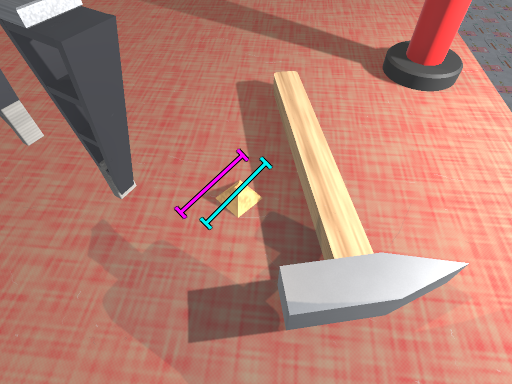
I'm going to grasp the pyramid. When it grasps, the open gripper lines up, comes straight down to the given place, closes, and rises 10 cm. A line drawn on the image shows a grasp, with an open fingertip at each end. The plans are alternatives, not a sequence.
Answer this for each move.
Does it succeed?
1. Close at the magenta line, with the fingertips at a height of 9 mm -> No.
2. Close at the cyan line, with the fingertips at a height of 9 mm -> No.
